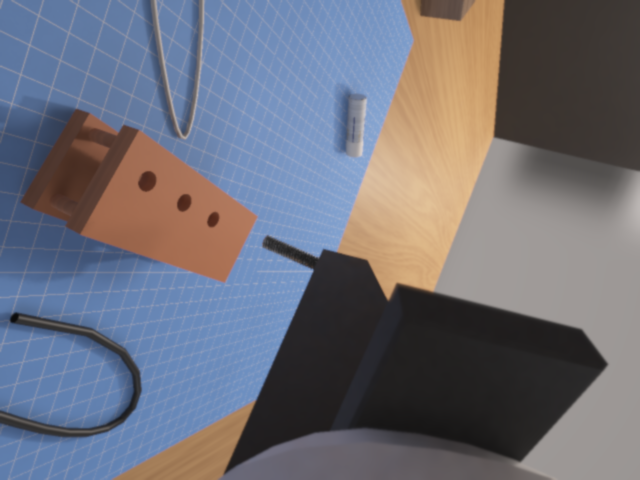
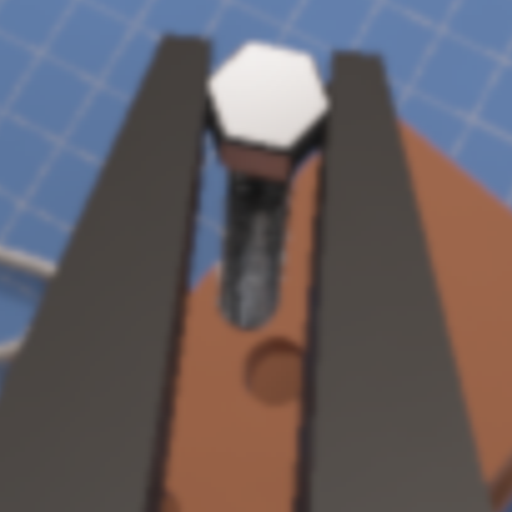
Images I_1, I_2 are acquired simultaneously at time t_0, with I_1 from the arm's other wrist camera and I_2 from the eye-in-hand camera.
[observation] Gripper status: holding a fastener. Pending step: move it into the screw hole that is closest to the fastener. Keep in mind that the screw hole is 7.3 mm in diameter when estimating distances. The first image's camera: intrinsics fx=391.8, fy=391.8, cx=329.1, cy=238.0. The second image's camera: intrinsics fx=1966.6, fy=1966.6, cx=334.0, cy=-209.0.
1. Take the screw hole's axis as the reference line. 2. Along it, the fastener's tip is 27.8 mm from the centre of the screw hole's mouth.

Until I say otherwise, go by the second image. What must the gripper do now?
Swing the fastener's back end 8° to the left and 9° toward the bottom of the picture, pivoting on its tip. Then guide it straight in.
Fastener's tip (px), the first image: [265, 241]
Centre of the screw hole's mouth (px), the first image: [213, 219]
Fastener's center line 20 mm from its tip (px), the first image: [309, 260]
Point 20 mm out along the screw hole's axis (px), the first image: [249, 235]
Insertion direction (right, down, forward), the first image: [-0.86, -0.34, 0.38]
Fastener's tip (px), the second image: [248, 303]
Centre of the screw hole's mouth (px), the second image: [276, 371]
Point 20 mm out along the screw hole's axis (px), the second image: [256, 326]
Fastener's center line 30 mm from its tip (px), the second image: [262, 153]
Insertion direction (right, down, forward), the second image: [0.07, 0.48, 0.88]
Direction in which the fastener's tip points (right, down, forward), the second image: [-0.07, 0.62, 0.78]
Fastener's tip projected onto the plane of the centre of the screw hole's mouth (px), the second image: [276, 368]
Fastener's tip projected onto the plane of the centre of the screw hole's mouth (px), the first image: [213, 219]
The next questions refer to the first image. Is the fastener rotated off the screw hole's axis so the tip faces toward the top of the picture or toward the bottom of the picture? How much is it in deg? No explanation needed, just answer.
Up, 1°
